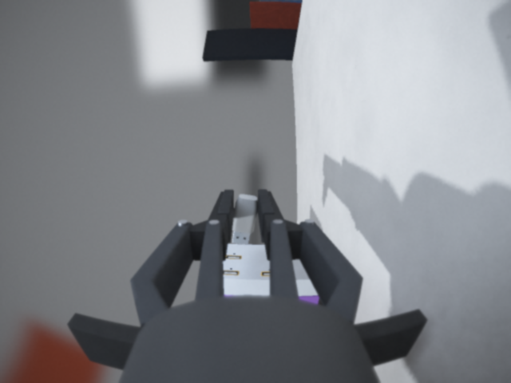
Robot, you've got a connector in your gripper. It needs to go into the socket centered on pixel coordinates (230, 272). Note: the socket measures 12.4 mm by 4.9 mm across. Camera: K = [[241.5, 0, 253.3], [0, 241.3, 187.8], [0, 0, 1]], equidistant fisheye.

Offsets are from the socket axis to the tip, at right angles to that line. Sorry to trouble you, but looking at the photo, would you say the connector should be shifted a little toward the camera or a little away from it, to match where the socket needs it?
toward

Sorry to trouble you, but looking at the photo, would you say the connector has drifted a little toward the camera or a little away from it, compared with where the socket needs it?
away

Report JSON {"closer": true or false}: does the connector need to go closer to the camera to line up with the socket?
{"closer": true}

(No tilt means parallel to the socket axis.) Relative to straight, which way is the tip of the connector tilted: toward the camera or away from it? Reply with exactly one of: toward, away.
away

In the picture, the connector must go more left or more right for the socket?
More left

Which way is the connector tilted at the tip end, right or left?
Left

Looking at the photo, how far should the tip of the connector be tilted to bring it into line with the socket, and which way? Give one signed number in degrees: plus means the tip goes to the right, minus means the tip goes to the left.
9.2°

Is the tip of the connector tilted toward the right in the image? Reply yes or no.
no
